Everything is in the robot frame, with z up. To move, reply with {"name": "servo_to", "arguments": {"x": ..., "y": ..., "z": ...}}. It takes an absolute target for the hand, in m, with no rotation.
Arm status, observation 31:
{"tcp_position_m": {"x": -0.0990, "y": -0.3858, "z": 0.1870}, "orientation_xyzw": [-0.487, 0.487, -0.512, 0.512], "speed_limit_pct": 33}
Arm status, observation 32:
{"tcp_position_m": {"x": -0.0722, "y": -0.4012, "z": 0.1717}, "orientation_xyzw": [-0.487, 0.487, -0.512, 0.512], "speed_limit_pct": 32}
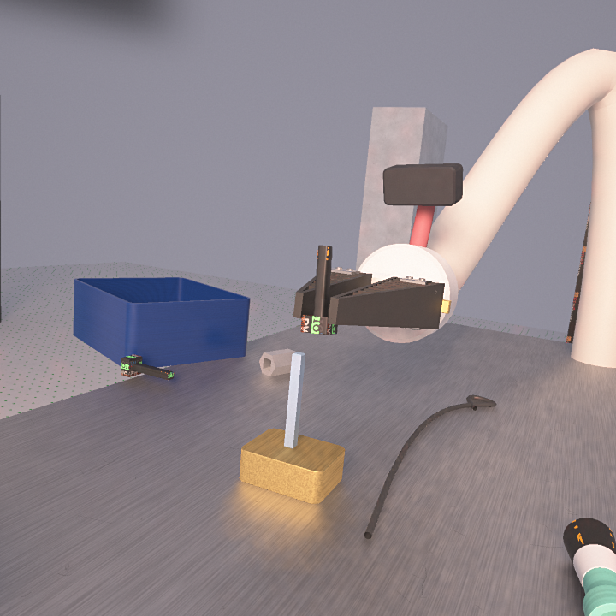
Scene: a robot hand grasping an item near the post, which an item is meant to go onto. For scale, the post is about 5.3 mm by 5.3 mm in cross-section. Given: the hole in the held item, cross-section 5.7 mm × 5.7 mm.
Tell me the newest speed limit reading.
32%

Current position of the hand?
{"x": -0.0722, "y": -0.4012, "z": 0.1717}
